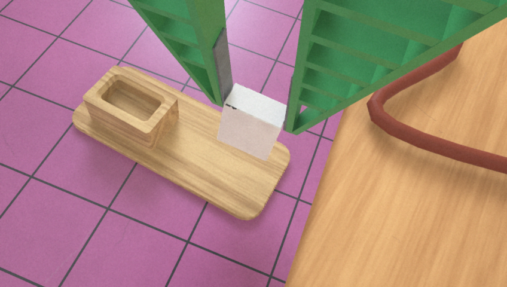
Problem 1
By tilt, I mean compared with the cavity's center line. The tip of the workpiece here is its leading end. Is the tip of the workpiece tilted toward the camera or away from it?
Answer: away

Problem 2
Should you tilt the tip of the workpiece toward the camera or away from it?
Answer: toward

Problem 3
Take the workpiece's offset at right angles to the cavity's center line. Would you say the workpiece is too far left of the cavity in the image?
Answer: No

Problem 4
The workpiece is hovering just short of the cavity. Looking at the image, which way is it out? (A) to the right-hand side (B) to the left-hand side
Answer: A

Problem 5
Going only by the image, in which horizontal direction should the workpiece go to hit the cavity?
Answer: Leftward

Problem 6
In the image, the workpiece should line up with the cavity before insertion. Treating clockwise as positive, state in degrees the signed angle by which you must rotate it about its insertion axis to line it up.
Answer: +6°

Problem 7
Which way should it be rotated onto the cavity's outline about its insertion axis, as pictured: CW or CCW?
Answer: CW

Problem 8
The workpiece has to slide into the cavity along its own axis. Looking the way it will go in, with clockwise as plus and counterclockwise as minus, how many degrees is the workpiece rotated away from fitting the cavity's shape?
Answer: -6°

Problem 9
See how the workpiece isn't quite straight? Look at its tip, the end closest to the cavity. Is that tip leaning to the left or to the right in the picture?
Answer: Left

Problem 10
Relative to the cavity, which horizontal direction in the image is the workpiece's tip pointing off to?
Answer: Left

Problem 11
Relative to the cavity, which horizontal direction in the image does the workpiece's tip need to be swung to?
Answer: Right

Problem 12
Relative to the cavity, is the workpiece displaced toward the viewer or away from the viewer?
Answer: Toward the viewer

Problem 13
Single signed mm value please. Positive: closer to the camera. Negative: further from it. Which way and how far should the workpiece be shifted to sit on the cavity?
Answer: -23.4
